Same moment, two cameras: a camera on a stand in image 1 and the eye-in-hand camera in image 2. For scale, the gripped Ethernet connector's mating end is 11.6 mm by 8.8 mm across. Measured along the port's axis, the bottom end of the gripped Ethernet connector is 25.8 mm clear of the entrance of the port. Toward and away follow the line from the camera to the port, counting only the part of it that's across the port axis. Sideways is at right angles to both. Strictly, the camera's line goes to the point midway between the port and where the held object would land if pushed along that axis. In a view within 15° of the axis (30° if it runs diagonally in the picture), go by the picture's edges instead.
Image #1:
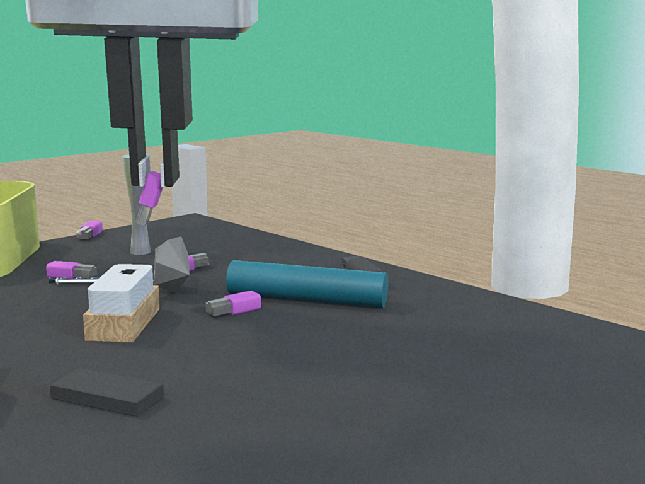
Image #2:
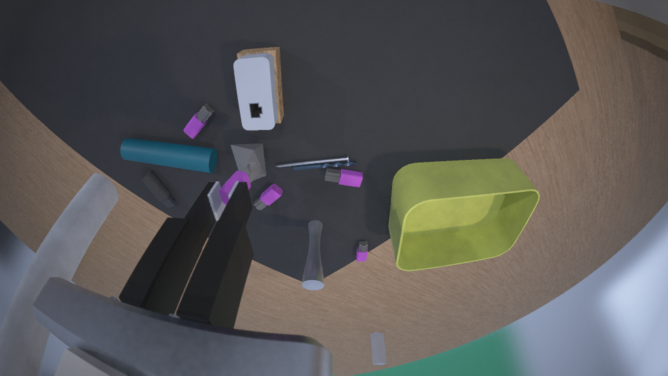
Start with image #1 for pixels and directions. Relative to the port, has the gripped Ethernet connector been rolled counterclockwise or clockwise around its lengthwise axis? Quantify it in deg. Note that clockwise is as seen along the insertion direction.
1.3° counterclockwise
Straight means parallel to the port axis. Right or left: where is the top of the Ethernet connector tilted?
right
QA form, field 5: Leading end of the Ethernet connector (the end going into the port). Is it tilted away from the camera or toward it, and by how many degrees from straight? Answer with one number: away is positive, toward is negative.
4.8°
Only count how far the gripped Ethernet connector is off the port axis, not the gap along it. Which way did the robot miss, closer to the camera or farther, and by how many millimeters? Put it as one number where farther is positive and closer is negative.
+36.1 mm
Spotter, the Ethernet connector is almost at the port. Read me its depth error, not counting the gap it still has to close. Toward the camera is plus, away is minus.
-36.1 mm
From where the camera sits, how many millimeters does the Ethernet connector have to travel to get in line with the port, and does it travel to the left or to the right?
10.8 mm, to the left
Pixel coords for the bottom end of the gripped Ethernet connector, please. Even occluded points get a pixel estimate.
[142, 223]
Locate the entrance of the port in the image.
[129, 271]
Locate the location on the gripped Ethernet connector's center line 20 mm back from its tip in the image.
[150, 197]
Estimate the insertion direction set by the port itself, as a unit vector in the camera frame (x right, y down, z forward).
[-0.01, 0.97, 0.25]
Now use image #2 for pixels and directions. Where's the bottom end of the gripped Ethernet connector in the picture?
[254, 167]
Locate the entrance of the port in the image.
[254, 110]
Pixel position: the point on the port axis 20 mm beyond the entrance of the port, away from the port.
[248, 121]
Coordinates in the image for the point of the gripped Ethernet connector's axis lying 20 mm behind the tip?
[240, 182]
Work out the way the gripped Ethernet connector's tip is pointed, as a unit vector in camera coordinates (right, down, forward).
[0.32, -0.62, 0.71]
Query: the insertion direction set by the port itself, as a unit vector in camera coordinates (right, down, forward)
[-0.01, -0.65, 0.76]
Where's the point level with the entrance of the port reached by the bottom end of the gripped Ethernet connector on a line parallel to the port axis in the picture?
[261, 150]
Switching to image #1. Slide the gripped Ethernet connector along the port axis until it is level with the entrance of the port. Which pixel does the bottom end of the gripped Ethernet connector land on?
[143, 257]
